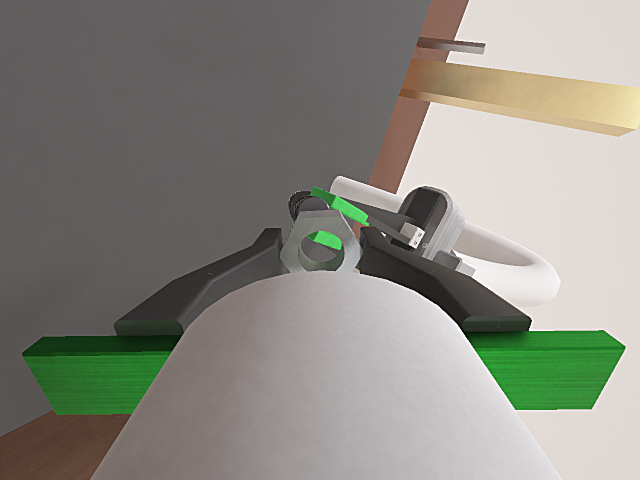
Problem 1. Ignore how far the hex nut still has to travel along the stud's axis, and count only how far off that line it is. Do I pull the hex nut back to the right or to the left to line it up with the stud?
left
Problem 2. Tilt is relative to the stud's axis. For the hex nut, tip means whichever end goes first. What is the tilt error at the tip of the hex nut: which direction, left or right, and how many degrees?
Right, 7.5°
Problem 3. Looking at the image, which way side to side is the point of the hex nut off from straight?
Right
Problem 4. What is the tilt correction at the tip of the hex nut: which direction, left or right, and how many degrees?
Left, 7.5°
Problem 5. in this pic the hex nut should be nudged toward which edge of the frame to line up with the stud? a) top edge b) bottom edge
a
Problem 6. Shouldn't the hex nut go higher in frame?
Yes
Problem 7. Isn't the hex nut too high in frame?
No
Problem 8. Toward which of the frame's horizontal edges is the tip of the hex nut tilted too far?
Toward the top edge
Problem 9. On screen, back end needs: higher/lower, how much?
Higher, 5.9°
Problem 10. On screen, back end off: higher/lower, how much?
Lower, 5.9°
